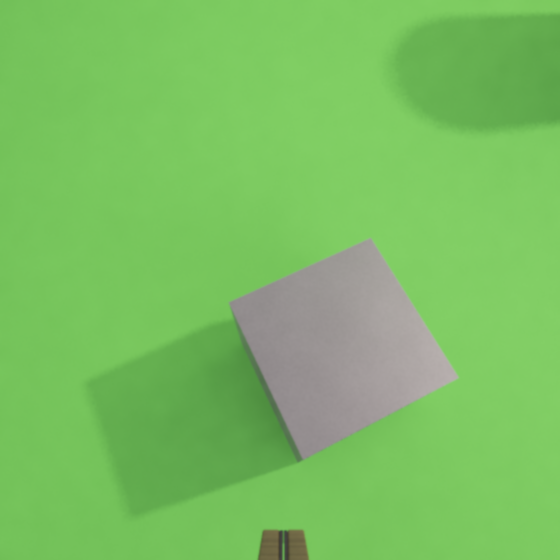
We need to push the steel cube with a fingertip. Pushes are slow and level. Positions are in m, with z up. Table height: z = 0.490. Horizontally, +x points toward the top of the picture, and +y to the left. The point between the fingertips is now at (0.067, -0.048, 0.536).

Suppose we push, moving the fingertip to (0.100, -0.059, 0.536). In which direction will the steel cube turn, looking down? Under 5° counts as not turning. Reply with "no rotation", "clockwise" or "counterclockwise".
no rotation

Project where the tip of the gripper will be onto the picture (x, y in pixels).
(321, 416)

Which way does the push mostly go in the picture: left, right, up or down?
up

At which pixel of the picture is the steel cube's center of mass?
(331, 357)

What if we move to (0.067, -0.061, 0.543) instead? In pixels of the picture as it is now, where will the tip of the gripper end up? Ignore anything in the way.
(337, 549)

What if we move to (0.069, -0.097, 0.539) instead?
(473, 536)

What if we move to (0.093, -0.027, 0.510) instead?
(219, 443)

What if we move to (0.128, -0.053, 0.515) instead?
(297, 338)

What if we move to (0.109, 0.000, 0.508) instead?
(146, 397)
